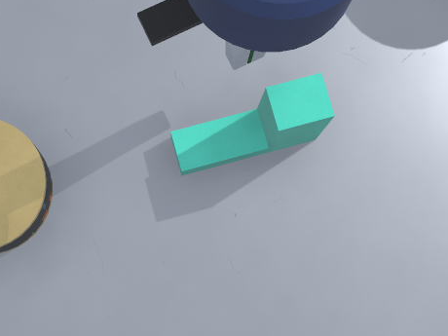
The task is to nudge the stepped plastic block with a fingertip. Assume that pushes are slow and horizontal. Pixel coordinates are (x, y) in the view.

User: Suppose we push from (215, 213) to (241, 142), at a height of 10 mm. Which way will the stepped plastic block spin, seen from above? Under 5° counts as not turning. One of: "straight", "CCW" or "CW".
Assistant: CW
